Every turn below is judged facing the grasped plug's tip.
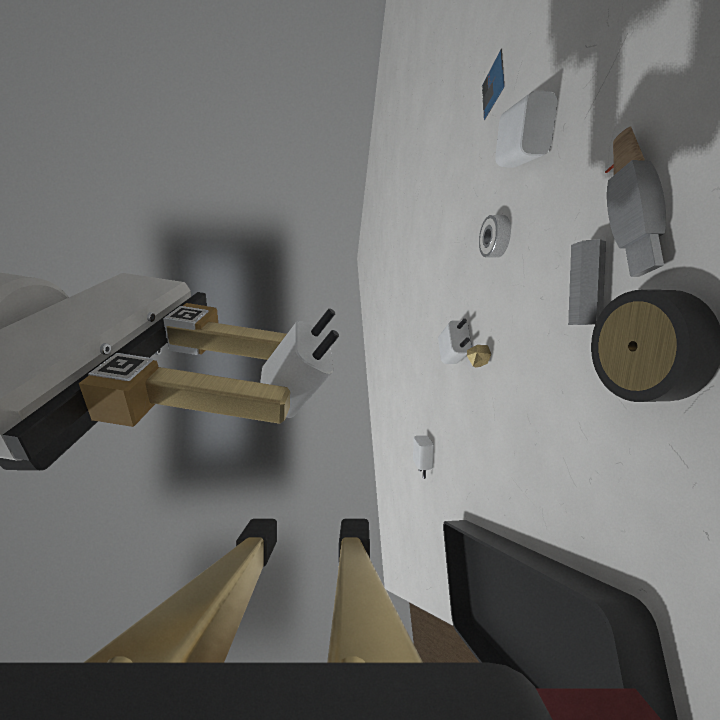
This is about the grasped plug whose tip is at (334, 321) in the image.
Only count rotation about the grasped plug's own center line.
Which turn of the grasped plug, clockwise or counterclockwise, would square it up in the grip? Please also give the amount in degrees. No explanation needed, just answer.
Clockwise, 14.5°
